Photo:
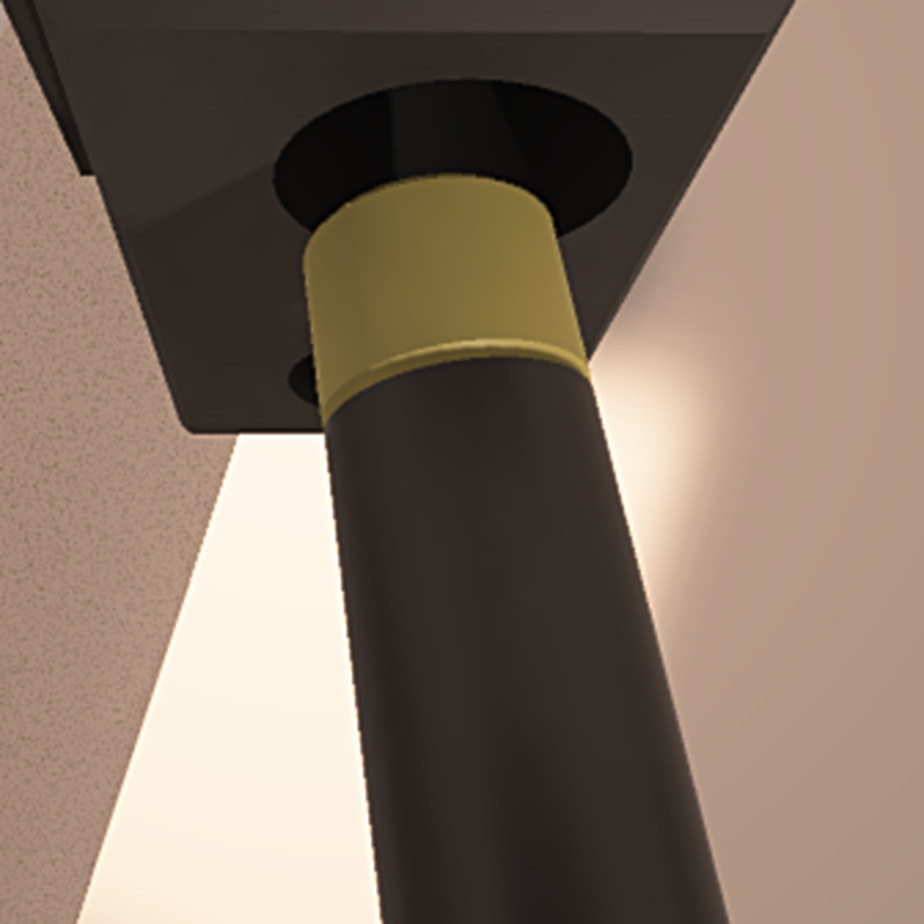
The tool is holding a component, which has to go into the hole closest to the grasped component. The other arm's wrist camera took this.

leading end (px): (425, 238)
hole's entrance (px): (450, 182)
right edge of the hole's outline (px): (631, 172)
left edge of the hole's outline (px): (274, 191)
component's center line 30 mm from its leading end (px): (519, 749)
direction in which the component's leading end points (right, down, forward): [-0.11, -0.85, 0.52]
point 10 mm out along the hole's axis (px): (457, 324)
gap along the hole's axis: 4 mm
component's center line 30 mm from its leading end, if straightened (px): (446, 760)
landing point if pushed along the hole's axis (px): (423, 175)
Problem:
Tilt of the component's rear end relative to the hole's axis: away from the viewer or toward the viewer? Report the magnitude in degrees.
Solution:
toward, 5 deg
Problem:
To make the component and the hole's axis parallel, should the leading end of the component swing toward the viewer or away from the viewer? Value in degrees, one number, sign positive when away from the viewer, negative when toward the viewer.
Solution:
-5
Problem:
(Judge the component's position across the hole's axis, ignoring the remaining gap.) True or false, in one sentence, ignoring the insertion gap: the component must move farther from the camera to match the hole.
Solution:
True, it must move farther from the camera.
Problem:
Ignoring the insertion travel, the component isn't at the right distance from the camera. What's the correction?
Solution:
Move it farther from the camera.
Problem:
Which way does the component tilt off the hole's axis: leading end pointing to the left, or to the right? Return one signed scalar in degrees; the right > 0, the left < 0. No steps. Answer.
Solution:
-7
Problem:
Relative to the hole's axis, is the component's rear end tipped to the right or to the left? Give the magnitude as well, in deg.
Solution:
right, 7 deg
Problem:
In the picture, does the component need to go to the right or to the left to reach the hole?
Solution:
It needs to go to the right.
